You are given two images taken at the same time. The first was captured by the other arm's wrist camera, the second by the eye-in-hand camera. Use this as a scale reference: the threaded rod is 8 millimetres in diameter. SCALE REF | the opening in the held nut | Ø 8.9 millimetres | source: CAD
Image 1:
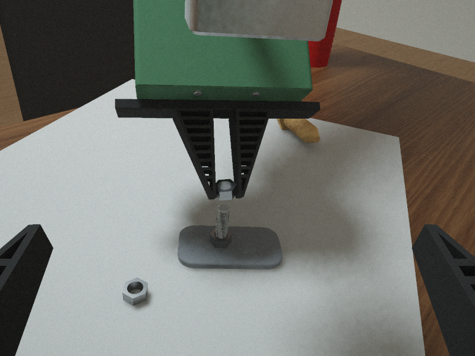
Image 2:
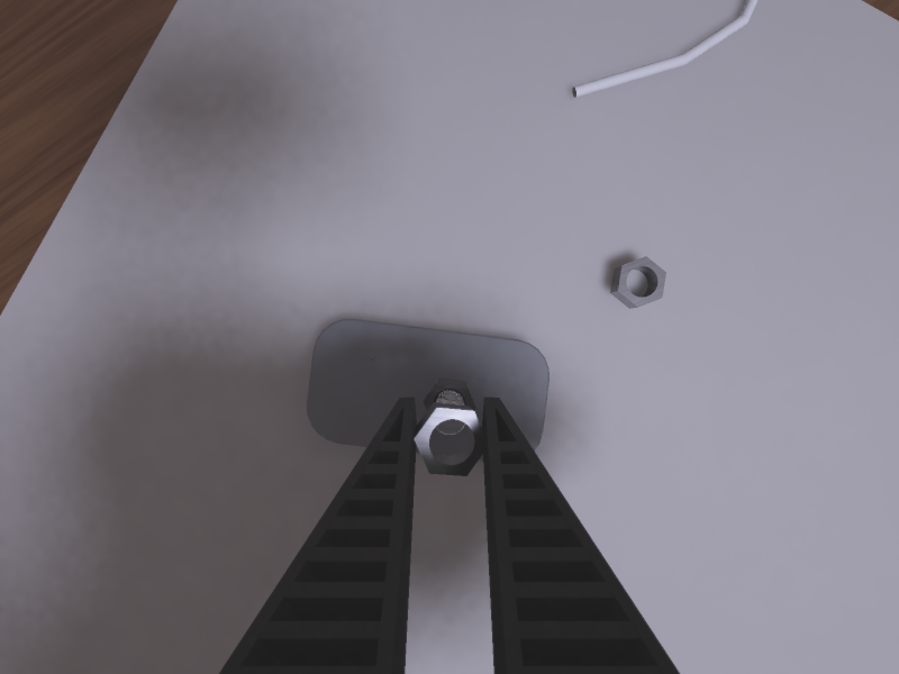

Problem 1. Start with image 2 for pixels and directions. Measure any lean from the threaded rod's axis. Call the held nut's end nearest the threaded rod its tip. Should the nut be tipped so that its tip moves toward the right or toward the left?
Its tip should move toward the right.
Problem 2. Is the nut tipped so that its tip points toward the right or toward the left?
Its tip points toward the left.
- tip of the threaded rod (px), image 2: (449, 418)
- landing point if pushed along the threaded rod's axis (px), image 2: (447, 426)
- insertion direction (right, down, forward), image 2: [0.00, 0.00, 1.00]
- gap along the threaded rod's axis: 9.6 mm
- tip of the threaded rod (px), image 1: (223, 208)
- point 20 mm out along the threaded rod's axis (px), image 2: (449, 436)
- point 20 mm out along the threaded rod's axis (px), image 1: (226, 182)
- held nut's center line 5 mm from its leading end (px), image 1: (225, 187)
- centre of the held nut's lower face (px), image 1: (225, 194)
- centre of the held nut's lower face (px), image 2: (447, 434)
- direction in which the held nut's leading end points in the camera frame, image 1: [0.05, 0.82, 0.57]
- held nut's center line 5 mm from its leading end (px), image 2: (450, 440)
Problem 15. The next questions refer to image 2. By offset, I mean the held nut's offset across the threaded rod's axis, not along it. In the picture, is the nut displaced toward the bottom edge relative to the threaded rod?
Yes
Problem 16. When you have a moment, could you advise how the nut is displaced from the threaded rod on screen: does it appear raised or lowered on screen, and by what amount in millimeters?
Lowered, 1.8 mm
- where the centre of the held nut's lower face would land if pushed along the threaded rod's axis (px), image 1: (224, 206)
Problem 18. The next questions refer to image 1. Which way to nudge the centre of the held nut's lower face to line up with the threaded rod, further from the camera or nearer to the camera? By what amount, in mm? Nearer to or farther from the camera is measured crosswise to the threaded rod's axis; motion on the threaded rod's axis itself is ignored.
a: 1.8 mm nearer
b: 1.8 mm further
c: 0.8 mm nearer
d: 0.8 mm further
a
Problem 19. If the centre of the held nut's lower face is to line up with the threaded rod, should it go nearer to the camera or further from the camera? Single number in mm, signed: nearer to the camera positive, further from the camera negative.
1.8
